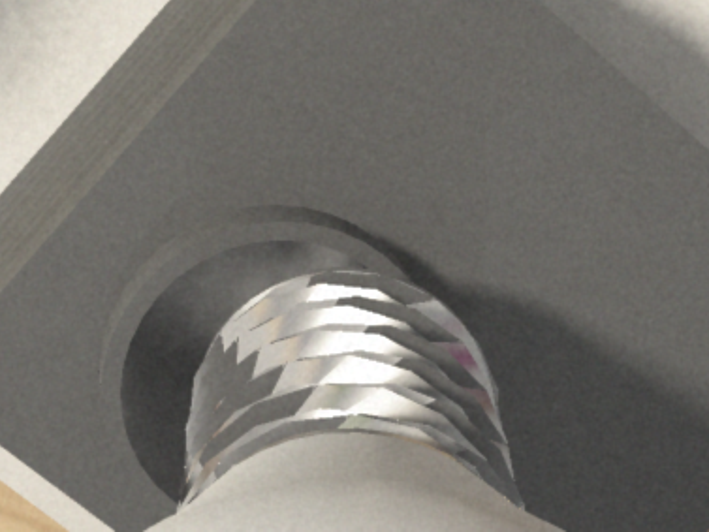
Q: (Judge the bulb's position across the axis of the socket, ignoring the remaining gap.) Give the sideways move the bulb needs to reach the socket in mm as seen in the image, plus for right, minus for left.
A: -5.4 mm

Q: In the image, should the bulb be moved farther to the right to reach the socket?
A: No

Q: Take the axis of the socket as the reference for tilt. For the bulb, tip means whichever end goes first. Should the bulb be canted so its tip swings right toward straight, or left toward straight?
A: Left

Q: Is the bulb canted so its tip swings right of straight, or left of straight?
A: Right

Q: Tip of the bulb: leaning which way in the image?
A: Right
